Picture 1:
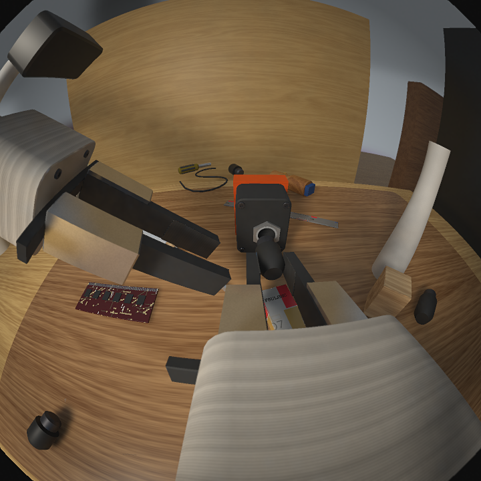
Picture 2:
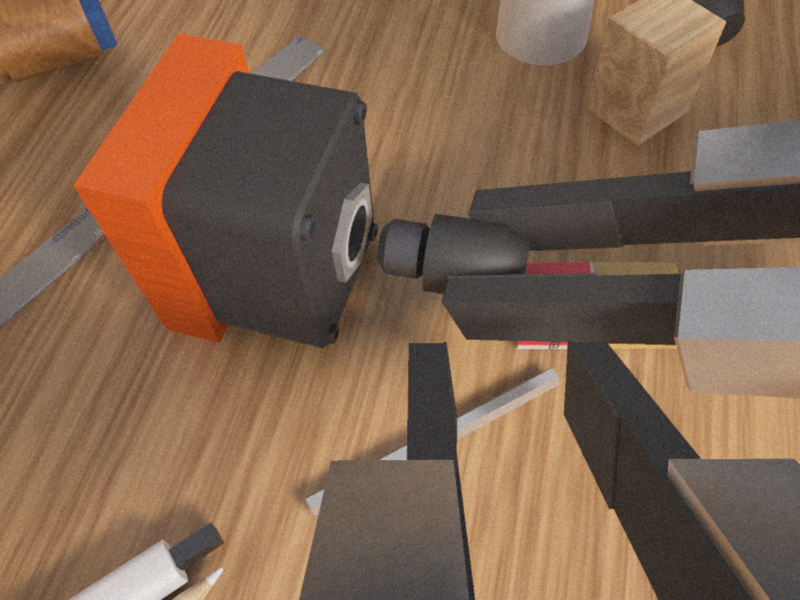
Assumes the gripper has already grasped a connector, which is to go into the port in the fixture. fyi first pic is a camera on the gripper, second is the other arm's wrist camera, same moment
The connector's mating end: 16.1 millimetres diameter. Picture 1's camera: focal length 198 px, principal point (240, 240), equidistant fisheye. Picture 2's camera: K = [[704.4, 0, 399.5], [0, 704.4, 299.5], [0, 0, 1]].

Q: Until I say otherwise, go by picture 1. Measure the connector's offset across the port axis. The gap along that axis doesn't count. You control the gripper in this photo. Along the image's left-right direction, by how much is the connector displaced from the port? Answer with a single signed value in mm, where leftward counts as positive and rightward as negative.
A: +2.1 mm
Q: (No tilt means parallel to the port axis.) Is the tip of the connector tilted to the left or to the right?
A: The tip is tilted to the left.
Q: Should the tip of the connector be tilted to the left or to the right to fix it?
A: The tip should be tilted to the right.
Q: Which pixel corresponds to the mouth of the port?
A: (266, 235)
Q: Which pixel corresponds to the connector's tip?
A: (265, 240)
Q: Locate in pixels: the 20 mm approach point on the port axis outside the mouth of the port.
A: (268, 249)
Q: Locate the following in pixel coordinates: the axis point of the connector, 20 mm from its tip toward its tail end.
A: (268, 255)
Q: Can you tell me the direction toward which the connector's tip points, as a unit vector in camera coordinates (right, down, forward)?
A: [-0.06, -0.63, 0.78]
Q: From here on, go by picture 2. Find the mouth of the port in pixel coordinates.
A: (357, 233)
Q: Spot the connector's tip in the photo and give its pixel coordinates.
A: (382, 245)
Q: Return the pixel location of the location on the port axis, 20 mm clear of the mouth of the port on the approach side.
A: (423, 247)
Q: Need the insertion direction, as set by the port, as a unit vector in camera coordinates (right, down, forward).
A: [-0.96, -0.22, 0.17]
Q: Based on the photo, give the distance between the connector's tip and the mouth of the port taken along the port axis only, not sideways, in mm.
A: 8.2
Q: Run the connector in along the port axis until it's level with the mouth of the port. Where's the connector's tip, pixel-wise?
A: (355, 239)
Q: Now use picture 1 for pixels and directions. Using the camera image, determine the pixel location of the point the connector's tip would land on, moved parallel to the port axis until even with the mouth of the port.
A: (264, 235)
